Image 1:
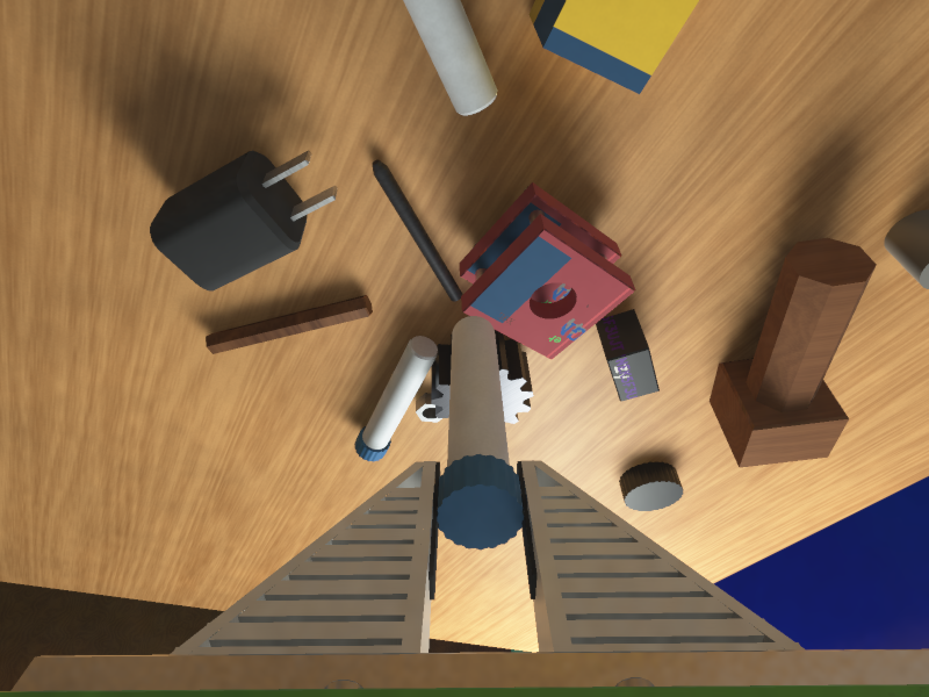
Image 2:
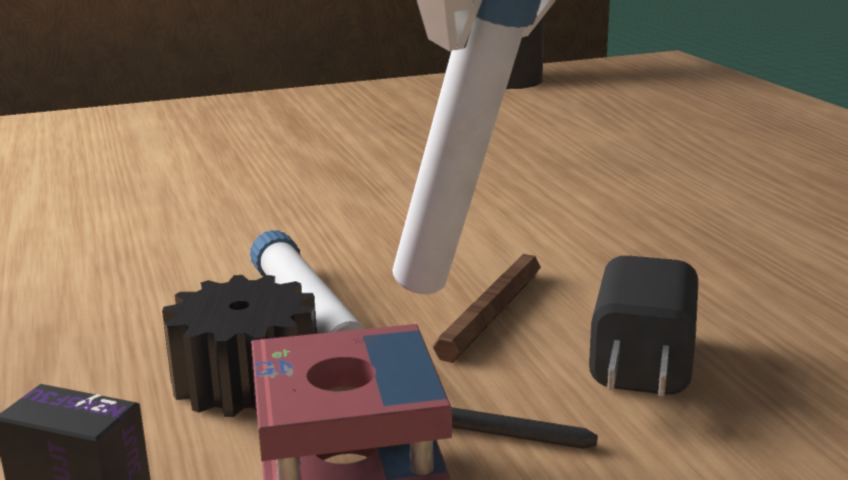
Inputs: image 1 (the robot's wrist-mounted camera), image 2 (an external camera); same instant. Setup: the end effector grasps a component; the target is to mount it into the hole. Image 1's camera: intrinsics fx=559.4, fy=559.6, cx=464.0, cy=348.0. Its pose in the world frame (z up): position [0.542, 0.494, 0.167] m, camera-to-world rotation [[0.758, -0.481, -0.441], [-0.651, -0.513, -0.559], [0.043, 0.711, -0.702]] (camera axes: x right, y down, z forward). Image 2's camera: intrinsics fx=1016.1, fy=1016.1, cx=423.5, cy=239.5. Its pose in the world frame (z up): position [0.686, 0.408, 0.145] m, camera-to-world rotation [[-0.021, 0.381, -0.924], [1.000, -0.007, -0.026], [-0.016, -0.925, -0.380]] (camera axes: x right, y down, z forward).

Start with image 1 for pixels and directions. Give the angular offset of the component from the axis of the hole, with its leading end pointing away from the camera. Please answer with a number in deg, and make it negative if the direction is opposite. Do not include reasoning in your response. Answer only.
17.6
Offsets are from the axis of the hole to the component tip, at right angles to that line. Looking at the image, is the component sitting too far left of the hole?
Yes
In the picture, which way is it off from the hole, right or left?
left
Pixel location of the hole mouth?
[553, 301]
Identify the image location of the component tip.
[473, 333]
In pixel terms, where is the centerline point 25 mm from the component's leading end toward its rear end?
[475, 377]
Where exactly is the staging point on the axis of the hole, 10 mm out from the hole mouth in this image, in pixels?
[558, 322]
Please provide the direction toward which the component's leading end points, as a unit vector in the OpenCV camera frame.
[0.00, -0.47, 0.88]
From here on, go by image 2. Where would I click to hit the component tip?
[418, 279]
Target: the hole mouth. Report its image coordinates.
[341, 373]
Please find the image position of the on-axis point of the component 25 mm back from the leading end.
[444, 187]
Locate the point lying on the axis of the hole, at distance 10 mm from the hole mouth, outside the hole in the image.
[338, 332]
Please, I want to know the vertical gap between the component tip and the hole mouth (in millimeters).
13.5
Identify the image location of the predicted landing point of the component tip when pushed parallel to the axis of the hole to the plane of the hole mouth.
[419, 331]
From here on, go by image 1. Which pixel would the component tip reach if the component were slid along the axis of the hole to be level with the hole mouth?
[471, 304]
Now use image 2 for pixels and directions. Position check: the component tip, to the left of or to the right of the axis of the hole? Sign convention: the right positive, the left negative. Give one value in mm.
18.2
